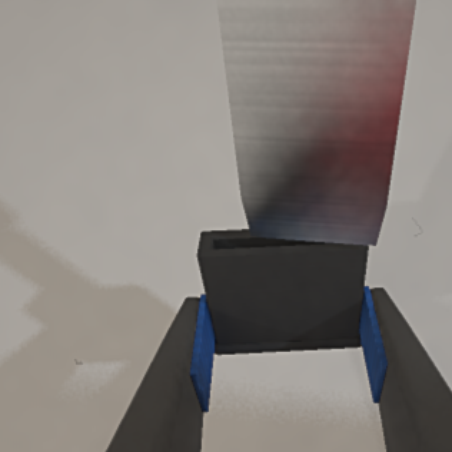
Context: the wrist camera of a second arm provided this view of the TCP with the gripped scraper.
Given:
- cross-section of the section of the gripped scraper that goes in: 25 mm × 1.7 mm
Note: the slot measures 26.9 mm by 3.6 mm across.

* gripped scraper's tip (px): [312, 239]
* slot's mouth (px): [282, 239]
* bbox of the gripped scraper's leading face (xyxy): [251, 234, 375, 245]
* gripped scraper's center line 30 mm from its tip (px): [314, 47]
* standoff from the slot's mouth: 1.8 mm
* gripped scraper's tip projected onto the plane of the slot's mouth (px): [312, 248]
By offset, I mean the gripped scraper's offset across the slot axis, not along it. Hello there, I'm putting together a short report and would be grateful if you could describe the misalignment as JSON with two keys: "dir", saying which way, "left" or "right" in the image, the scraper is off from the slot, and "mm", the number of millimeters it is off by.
{"dir": "right", "mm": 5.7}
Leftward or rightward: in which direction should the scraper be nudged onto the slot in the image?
Leftward
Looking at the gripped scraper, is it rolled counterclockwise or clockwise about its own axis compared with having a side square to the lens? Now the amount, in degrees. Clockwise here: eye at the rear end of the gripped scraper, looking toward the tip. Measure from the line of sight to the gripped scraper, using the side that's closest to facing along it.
clockwise, 7.6°
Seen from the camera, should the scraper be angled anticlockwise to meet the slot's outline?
Yes
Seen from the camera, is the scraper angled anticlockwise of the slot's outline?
No
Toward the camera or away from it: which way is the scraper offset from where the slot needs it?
Toward
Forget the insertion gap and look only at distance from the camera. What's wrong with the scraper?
Too close to the camera.
